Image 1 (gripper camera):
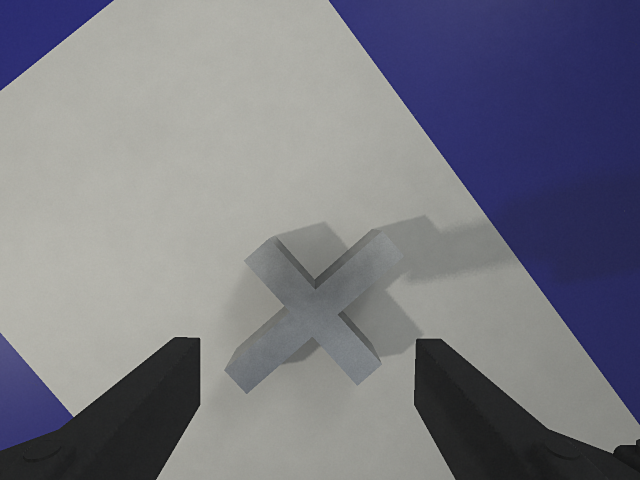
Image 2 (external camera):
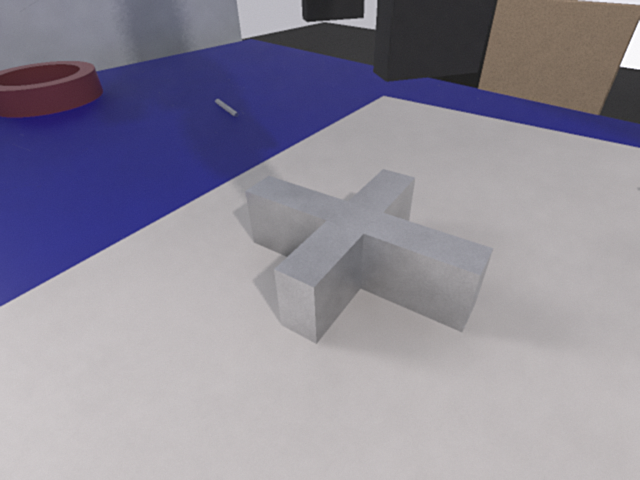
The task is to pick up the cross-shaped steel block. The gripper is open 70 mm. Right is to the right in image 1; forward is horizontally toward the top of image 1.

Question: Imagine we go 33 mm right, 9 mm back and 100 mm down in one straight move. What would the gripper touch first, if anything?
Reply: The cross-shaped steel block
